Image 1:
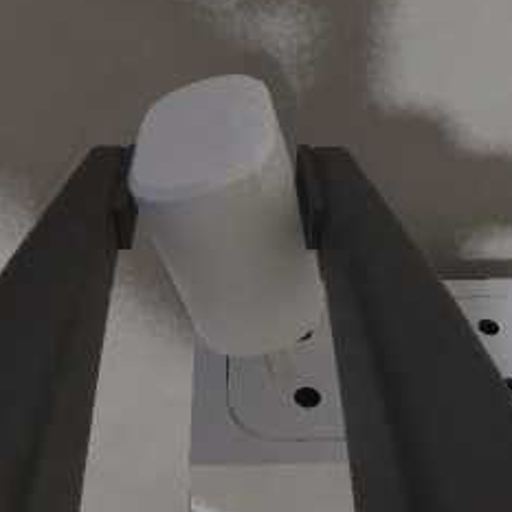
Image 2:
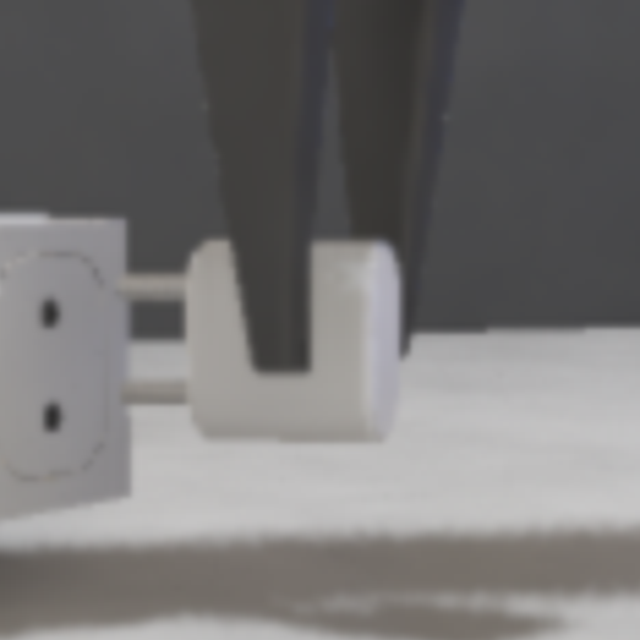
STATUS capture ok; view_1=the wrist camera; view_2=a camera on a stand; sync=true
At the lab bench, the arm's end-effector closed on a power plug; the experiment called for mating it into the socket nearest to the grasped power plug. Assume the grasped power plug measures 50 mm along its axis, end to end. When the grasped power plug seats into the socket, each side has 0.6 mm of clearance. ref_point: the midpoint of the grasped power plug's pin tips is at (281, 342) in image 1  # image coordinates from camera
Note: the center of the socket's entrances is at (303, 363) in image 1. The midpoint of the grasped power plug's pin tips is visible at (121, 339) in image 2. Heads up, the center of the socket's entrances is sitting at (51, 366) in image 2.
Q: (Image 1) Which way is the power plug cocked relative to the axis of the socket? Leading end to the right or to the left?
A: right
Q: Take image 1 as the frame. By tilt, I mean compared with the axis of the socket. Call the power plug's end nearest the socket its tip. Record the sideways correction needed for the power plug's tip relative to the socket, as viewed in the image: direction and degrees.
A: Left, 18°
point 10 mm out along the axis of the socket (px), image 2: (94, 368)
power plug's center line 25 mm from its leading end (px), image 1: (246, 247)
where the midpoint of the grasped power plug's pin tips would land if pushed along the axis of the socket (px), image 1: (277, 380)
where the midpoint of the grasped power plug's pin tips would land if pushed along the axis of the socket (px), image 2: (70, 337)
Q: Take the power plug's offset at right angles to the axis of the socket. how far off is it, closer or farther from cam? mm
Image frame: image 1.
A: closer, 5.8 mm
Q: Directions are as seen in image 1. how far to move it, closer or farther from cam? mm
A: farther, 5.8 mm
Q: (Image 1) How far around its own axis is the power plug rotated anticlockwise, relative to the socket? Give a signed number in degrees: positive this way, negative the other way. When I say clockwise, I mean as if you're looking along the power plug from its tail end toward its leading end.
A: 0
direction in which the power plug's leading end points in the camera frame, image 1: [0.32, 0.76, 0.56]
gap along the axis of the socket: 11.8 mm
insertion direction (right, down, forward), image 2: [-0.84, -0.13, 0.53]
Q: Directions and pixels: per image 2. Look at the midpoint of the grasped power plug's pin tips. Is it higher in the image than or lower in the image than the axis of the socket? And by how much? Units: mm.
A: 5.5 mm higher
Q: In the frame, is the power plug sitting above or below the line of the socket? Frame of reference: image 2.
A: Above
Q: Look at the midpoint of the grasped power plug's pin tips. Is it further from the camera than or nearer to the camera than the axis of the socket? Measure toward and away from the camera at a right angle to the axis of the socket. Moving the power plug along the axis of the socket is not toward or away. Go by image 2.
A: further
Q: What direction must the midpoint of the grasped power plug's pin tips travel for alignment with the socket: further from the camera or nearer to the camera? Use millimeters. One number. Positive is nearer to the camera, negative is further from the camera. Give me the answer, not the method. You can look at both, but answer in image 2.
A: +5.4
